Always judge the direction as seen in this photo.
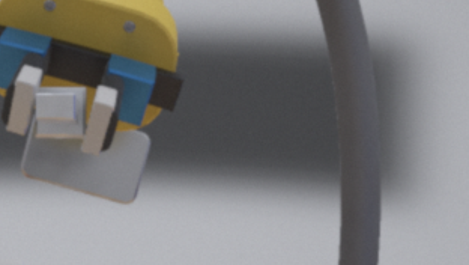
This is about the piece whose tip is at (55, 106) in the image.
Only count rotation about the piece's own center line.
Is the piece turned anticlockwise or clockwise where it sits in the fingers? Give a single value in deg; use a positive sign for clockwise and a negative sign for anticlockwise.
-15
